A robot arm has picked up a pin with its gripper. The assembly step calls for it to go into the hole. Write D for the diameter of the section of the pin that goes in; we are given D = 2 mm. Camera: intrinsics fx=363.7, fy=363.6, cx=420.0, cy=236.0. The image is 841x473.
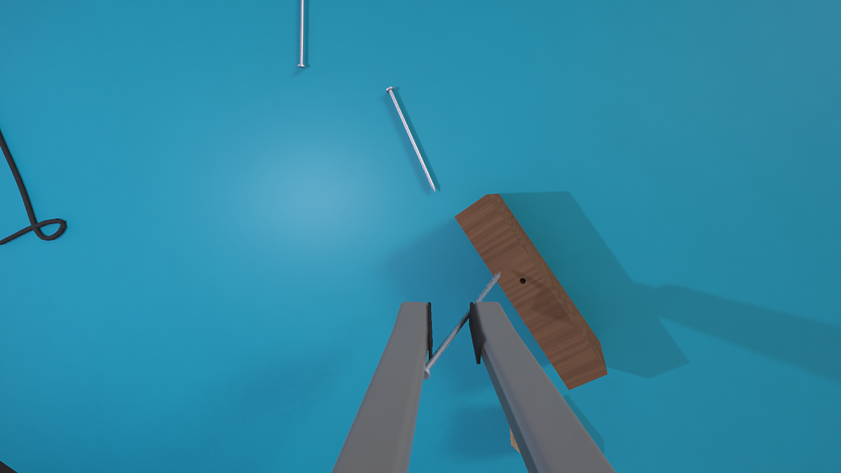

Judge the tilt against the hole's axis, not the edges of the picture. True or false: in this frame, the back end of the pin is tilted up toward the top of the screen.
False
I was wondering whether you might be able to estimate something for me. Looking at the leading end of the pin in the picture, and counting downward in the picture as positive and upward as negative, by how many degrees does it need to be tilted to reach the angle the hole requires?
+19°
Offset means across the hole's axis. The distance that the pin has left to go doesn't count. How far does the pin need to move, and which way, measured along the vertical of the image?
4 mm toward the bottom
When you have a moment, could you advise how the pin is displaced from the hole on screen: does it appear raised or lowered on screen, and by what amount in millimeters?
Raised, 4 mm
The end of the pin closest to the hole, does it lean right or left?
It leans right.
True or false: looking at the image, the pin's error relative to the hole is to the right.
False
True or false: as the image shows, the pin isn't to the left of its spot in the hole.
False
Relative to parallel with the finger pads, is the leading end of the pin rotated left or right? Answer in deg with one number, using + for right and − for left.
33
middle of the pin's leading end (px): [500, 271]
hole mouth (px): [522, 280]
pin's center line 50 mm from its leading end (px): [439, 351]
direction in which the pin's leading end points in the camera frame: [0.54, -0.42, 0.73]
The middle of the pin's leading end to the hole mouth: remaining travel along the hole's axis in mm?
Unclear from nearly end-on: roughly 0 to 9 mm. A look from the side would help.
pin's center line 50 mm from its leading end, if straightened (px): [472, 308]
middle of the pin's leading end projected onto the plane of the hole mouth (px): [502, 269]
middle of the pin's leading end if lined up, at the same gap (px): [521, 283]
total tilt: 23°
